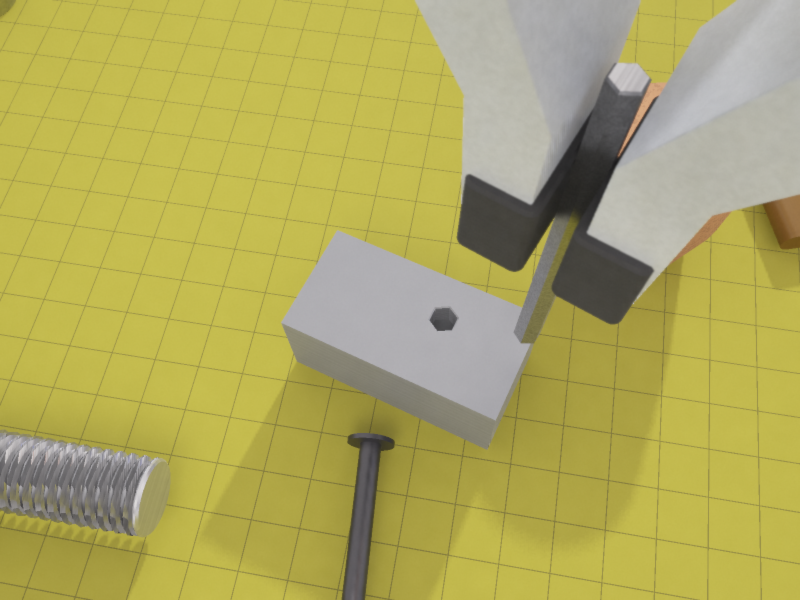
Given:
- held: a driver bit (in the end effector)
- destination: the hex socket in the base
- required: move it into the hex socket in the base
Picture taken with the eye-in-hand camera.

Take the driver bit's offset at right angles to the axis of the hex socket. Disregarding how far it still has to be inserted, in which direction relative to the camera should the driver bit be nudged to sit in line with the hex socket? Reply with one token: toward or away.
away

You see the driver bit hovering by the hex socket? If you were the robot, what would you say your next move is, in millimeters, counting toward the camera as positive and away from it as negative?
-4.7 mm

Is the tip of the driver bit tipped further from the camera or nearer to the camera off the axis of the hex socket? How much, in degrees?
0°

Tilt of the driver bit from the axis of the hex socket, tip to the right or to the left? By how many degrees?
2° left

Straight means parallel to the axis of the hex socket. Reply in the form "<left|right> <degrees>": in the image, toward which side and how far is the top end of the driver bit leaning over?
right 2

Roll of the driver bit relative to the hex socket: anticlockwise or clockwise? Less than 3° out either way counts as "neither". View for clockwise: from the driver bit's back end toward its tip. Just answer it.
clockwise

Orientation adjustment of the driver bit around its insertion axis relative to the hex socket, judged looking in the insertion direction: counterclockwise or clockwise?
counterclockwise
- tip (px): [526, 333]
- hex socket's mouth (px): [443, 318]
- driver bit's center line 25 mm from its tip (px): [550, 273]
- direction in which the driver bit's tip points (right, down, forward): [-0.01, 0.42, 0.91]
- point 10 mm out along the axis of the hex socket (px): [444, 297]
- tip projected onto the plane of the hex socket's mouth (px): [520, 353]
